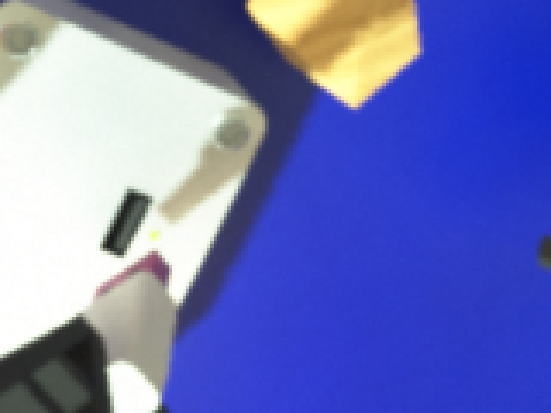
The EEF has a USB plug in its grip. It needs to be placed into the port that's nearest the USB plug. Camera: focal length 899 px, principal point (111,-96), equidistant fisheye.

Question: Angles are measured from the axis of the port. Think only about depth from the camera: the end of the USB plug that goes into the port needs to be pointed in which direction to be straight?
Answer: Away from the camera
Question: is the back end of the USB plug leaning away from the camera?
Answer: yes
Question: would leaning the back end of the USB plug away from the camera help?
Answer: no
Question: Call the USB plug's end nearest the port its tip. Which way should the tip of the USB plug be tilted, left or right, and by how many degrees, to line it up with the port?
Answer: Left, 7.6 degrees
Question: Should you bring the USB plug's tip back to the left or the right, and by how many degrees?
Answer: The left, 7.6°
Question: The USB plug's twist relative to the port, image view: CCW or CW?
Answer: CW
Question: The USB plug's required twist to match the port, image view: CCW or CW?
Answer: CCW
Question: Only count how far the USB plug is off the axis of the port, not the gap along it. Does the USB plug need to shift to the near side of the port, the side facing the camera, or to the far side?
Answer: near
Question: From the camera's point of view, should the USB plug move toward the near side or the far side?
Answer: Toward the near side.
